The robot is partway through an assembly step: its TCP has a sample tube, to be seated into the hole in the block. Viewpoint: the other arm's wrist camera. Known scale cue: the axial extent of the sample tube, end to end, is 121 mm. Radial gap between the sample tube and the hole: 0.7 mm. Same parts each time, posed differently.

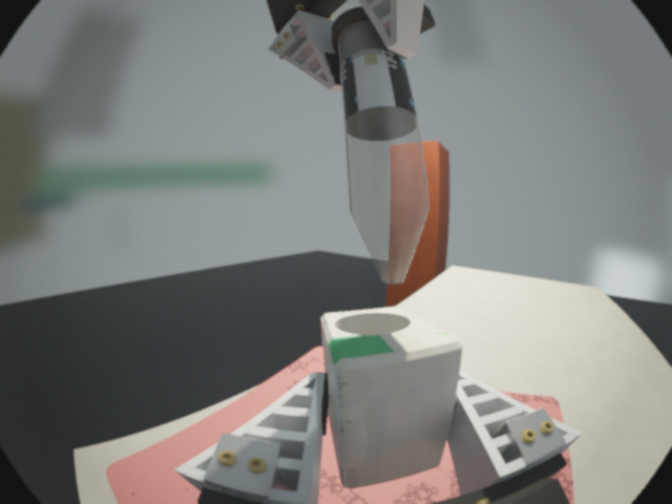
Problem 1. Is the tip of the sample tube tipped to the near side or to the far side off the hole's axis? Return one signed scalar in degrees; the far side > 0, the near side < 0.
0
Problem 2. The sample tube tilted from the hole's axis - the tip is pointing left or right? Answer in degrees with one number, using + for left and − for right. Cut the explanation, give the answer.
0
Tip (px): [393, 282]
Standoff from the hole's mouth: 16.4 mm

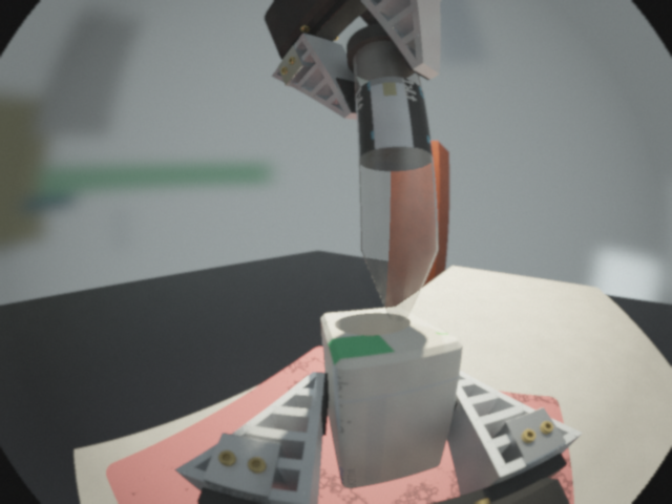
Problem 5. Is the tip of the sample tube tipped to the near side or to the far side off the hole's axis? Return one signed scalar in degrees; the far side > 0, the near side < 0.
+1
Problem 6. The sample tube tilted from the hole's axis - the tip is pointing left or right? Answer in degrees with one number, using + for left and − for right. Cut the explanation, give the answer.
+2
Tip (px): [398, 317]
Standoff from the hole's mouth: 2.0 mm

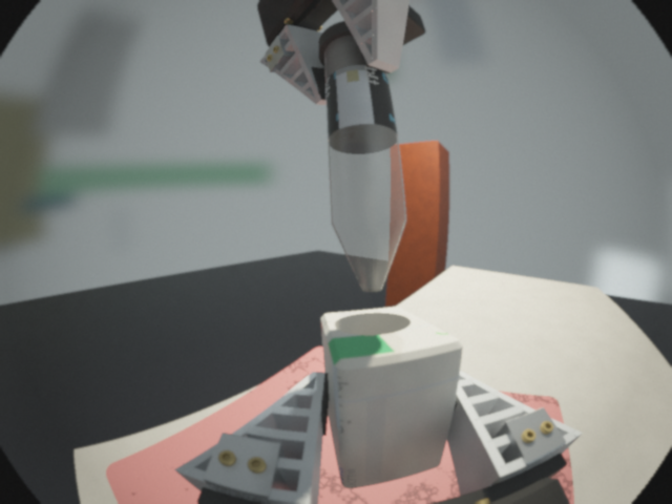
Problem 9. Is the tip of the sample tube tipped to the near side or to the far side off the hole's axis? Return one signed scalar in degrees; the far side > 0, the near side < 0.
0
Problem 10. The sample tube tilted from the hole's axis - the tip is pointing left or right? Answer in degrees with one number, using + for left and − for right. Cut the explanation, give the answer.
0
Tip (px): [371, 290]
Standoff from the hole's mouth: 12.9 mm

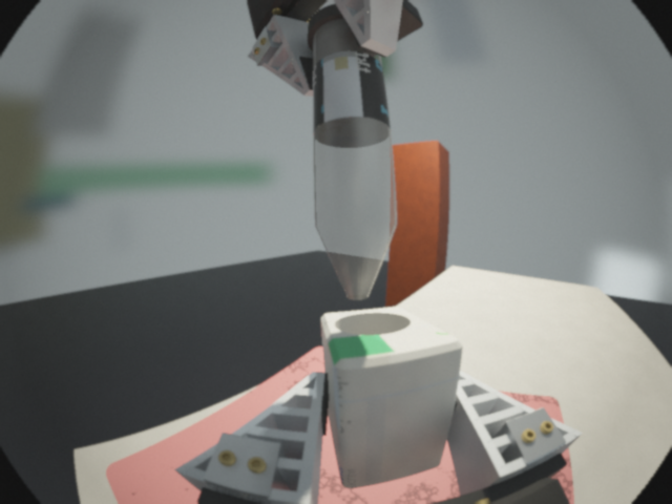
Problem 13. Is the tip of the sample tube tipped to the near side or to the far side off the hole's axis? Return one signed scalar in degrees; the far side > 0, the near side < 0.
+3
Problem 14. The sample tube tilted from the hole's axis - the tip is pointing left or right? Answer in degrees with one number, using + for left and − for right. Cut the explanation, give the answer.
+1
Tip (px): [357, 297]
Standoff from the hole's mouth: 11.5 mm

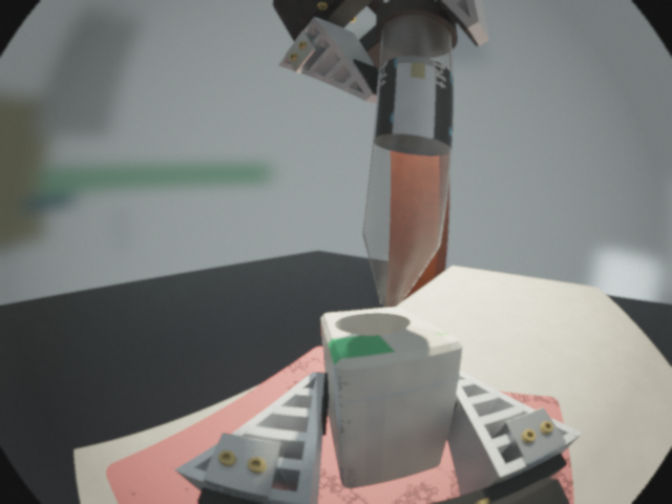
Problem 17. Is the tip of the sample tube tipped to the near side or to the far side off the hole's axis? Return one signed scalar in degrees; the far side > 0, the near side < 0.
+11
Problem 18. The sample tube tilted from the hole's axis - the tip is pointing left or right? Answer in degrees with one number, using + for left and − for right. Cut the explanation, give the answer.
+11
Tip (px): [389, 304]
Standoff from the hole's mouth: 6.9 mm

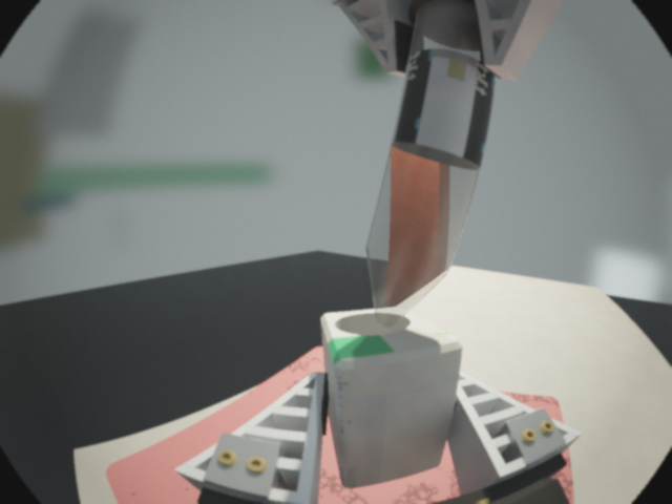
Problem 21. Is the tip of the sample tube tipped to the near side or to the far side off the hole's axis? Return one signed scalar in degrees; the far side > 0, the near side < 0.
+18
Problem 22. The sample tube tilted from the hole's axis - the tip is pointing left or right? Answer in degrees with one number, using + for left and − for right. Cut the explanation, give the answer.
+17
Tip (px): [385, 320]
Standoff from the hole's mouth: 1.7 mm

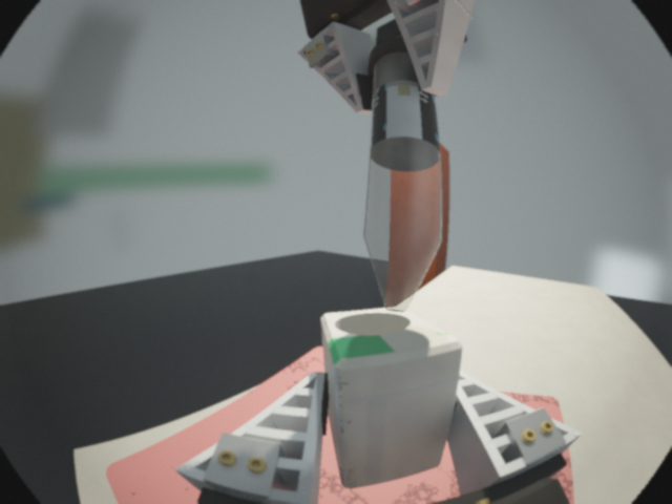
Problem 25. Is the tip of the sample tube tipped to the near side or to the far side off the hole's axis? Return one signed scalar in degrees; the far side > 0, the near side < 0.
-8
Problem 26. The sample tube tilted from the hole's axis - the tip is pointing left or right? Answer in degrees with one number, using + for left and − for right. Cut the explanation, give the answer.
+7
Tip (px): [395, 310]
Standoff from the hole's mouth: 6.2 mm

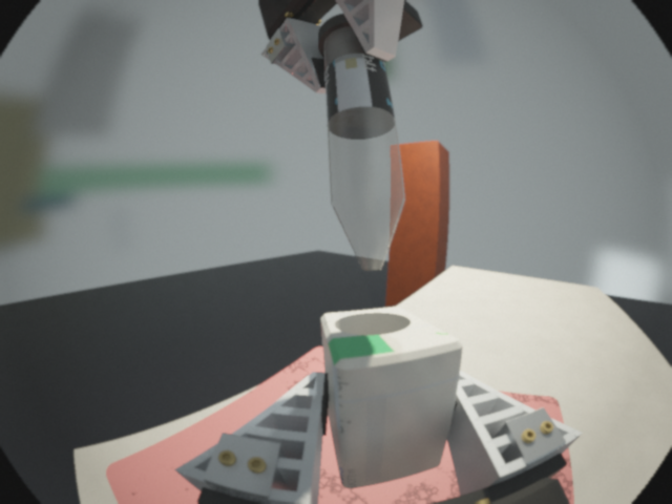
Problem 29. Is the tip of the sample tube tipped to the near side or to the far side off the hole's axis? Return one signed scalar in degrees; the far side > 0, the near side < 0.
0
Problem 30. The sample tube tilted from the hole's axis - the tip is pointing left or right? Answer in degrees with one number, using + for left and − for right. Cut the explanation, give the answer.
0
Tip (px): [371, 269]
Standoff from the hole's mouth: 20.9 mm
